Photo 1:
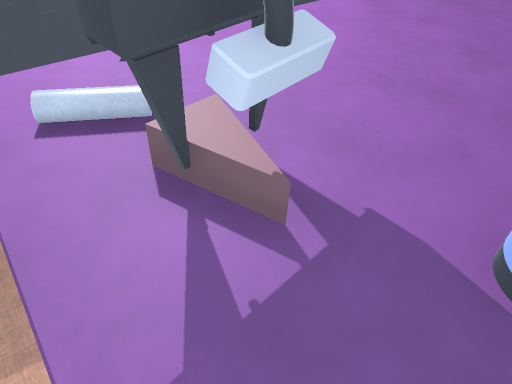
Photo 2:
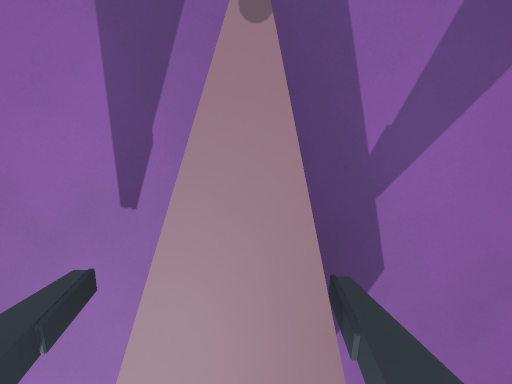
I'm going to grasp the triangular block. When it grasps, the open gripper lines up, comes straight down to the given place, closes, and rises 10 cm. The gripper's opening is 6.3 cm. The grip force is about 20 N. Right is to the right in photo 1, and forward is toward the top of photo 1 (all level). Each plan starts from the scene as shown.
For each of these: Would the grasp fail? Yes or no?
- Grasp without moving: No
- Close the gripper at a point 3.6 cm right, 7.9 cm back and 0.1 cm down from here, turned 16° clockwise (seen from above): Yes
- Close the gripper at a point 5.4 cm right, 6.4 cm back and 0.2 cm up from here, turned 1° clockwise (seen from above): Yes
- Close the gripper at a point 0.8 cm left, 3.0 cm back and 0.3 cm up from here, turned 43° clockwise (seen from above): Yes
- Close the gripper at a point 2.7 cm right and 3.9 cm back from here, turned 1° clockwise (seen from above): No
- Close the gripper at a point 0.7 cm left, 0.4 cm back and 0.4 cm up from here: No
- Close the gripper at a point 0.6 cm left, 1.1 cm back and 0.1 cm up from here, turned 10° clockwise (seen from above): No
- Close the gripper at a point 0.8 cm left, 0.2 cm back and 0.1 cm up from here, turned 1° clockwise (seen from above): No
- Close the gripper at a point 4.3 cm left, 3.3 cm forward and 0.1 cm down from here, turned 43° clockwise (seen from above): Yes
